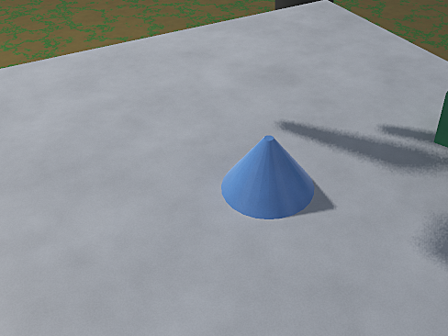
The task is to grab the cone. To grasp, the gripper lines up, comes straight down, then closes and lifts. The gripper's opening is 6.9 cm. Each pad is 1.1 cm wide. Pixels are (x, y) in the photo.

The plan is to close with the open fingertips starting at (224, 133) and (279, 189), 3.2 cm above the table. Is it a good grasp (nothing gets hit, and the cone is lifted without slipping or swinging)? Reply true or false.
false
